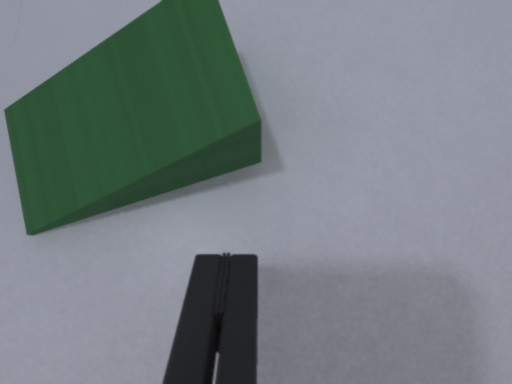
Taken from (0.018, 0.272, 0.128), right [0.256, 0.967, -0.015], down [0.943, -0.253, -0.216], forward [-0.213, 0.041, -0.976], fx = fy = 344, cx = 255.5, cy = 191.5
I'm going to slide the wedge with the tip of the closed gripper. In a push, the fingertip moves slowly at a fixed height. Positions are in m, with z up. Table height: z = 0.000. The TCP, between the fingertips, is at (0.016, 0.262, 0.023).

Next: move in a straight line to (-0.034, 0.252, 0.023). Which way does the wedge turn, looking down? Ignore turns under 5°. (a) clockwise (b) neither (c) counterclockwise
b

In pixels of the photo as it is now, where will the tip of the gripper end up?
(160, 129)

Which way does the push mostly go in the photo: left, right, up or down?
up

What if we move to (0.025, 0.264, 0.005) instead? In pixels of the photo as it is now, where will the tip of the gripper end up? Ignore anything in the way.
(243, 295)
